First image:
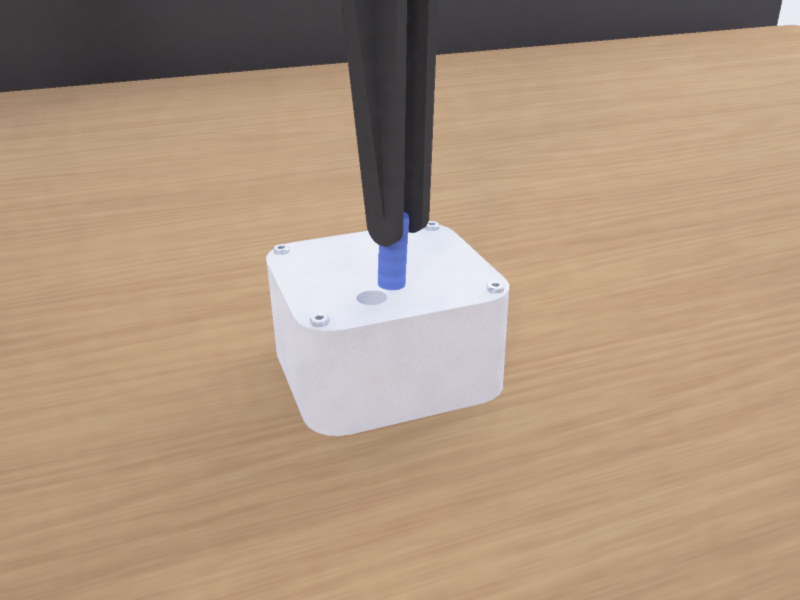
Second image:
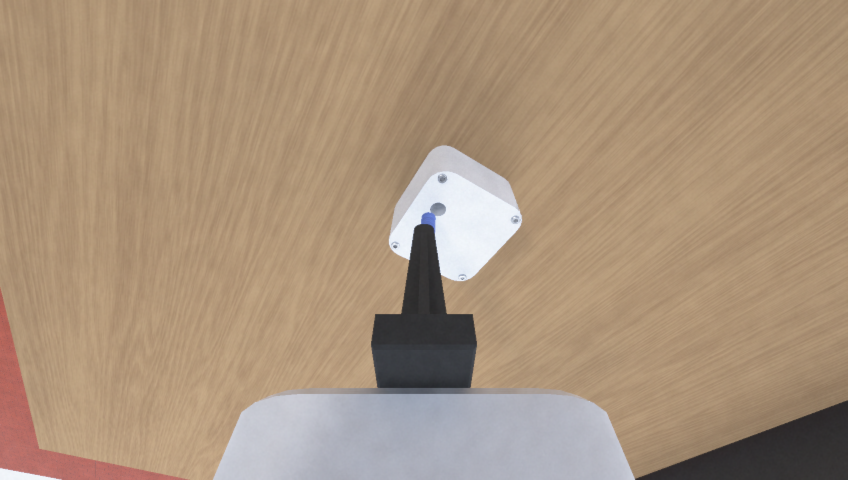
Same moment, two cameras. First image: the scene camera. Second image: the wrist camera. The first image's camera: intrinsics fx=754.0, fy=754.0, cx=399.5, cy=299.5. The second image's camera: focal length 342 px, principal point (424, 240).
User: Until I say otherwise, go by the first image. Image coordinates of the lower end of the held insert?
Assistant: (391, 284)

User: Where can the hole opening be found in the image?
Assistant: (371, 297)

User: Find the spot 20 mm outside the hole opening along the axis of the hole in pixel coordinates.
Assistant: (369, 228)

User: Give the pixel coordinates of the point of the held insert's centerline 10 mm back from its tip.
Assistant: (392, 249)

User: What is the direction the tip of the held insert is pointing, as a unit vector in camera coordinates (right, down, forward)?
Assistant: [-0.04, 0.89, 0.45]

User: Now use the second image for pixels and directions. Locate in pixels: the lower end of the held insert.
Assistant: (428, 218)

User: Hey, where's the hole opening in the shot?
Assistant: (438, 209)

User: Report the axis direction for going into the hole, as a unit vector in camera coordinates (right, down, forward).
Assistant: [0.03, -0.60, 0.80]

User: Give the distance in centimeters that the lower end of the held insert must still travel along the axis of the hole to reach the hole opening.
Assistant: 0.45 cm

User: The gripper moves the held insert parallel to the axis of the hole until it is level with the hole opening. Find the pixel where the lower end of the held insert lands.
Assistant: (428, 213)

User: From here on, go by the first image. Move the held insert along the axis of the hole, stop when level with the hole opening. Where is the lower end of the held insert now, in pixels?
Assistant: (391, 299)

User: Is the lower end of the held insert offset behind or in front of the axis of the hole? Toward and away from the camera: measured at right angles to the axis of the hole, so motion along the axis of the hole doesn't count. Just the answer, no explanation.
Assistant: In front

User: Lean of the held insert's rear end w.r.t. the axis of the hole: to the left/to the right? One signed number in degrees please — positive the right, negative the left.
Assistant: 3
